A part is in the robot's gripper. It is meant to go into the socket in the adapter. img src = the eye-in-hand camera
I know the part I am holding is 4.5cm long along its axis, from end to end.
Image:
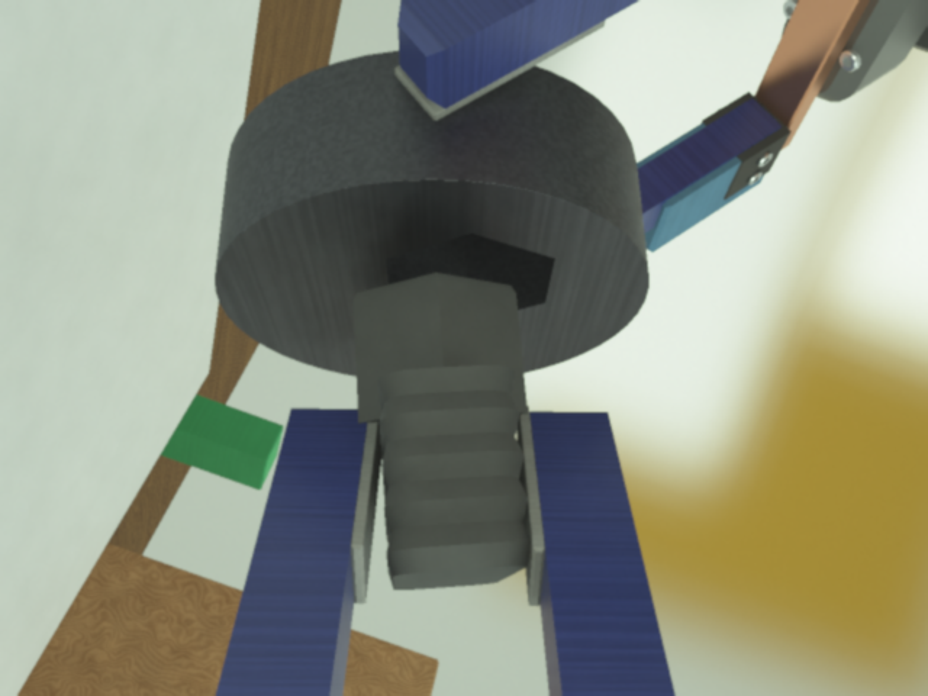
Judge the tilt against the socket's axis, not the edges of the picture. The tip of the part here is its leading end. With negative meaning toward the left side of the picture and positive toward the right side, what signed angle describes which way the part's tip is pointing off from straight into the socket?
-3.6°

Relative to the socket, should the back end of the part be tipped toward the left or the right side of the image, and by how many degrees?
Toward the left side, 3.6 degrees

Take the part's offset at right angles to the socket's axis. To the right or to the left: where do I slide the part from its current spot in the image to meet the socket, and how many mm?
To the right, 6.3 mm

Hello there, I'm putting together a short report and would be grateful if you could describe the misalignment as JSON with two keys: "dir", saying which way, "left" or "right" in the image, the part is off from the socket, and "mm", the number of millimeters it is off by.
{"dir": "left", "mm": 6.3}

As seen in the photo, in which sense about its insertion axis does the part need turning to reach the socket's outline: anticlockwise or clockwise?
anticlockwise

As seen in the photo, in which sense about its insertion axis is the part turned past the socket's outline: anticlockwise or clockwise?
clockwise

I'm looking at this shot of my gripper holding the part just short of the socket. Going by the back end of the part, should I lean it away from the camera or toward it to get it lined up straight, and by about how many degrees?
Toward the camera, 7.4°

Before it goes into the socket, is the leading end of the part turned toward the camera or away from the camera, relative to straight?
toward
